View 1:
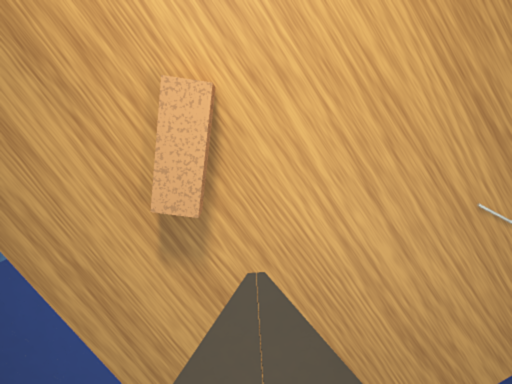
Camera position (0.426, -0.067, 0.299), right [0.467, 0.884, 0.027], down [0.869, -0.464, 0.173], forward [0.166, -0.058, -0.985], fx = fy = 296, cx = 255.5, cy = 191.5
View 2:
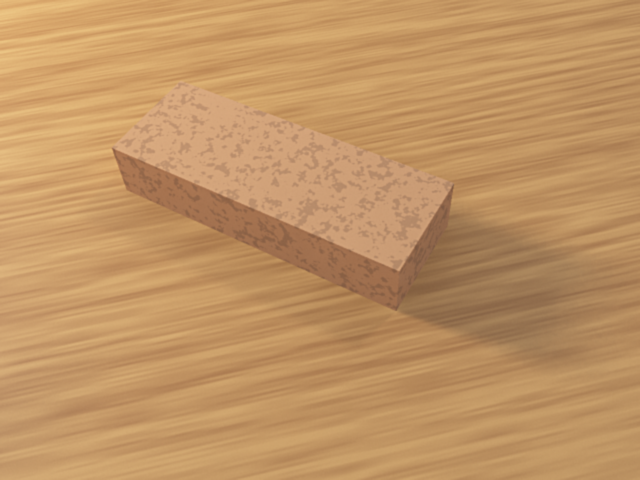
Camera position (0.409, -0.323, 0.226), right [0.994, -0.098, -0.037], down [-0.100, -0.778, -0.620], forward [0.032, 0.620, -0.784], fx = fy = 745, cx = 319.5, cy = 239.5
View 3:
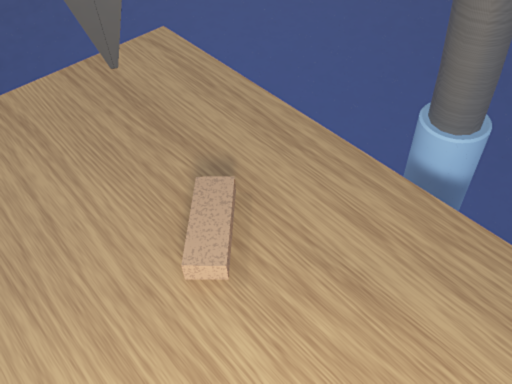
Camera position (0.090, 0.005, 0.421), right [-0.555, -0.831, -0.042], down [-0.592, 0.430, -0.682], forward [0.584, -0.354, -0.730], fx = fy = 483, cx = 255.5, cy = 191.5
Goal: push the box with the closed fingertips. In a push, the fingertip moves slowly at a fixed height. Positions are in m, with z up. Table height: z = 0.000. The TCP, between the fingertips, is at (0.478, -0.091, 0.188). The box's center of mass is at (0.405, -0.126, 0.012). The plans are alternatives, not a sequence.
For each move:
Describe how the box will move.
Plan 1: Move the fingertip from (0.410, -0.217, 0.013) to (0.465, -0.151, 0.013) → It slides, and turns counterclockwise by about 30° (seen from above).
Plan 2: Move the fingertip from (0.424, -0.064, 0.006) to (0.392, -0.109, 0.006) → It slides, and turns counterclockwise by about 20° (seen from above).
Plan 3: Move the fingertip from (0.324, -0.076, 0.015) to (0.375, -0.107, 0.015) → It slides along with almost no turn.
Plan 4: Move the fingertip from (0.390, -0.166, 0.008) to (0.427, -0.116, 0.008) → It slides, and turns counterclockwise by about 40° (seen from above).
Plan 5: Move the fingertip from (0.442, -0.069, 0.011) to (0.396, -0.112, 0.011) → It slides, and turns counterclockwise by about 20° (seen from above).
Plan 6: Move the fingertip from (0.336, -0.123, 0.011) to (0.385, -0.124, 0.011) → It slides, and turns clockwise by about 15° (seen from above).
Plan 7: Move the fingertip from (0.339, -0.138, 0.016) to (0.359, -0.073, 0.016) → It slides, and turns clockwise by about 30° (seen from above).
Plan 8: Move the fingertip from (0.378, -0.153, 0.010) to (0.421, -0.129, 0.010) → It slides, and turns counterclockwise by about 20° (seen from above).
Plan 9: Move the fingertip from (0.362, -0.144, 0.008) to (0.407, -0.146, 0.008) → It slides, and turns counterclockwise by about 15° (seen from above).
